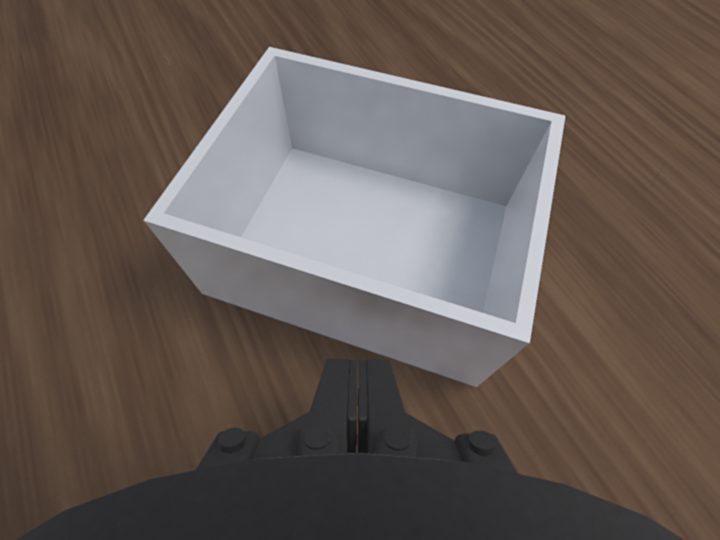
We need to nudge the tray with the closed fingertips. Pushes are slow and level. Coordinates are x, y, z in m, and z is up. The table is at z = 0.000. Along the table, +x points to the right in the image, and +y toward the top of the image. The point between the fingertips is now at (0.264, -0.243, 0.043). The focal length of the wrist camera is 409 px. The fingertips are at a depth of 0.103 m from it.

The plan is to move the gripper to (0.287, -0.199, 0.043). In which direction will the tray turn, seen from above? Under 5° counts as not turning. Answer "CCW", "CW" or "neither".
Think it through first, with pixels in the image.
The push goes from (357, 381) to (431, 234).
In the image, it goes mostly up.
The center of mass is at (369, 220). Projected to the push's height, it's at (371, 179).
The push's line passes right of the center of mass.
Pushing up, right of the center of mass, turns it counterclockwise.
Answer: CCW

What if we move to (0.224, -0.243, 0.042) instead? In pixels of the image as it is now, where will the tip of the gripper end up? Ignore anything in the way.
(198, 382)

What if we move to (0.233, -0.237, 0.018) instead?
(255, 381)

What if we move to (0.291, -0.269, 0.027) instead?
(459, 496)

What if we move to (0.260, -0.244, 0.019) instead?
(343, 403)

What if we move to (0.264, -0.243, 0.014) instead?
(357, 402)

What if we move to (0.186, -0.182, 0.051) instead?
(102, 172)

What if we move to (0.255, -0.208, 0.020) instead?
(331, 292)

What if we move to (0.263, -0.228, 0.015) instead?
(352, 354)
